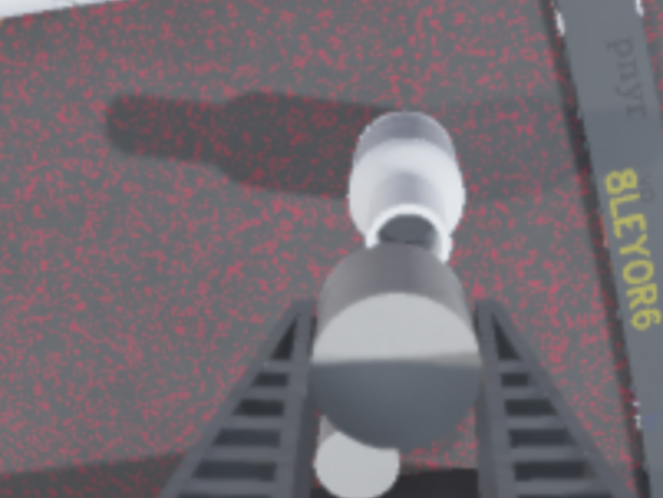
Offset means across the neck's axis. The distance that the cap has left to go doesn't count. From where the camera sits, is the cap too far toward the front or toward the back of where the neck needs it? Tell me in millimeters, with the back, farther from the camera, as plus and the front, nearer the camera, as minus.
-3 mm

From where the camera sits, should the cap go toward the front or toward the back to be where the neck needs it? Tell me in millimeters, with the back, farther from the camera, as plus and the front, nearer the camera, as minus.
+3 mm

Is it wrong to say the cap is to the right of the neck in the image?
Yes

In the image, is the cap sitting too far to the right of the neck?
No

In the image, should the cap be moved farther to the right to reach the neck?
Yes
